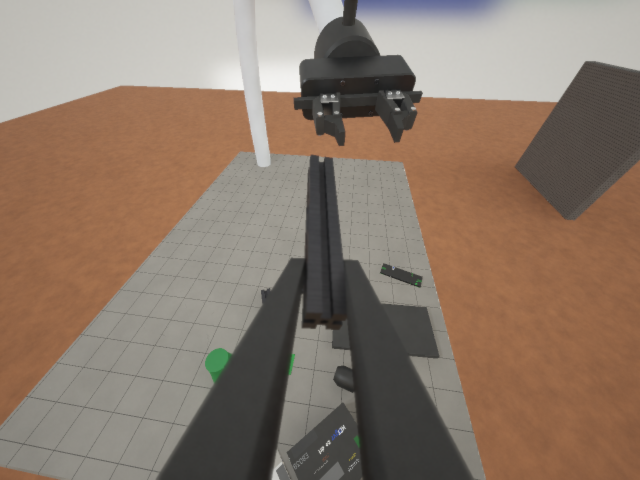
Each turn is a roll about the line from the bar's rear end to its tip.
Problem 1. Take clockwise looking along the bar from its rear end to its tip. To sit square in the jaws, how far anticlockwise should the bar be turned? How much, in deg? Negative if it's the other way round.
10
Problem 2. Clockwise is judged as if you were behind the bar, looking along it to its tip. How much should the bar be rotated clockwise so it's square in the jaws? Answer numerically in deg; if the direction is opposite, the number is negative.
-10
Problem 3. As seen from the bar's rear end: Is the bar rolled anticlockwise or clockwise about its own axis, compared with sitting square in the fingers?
clockwise
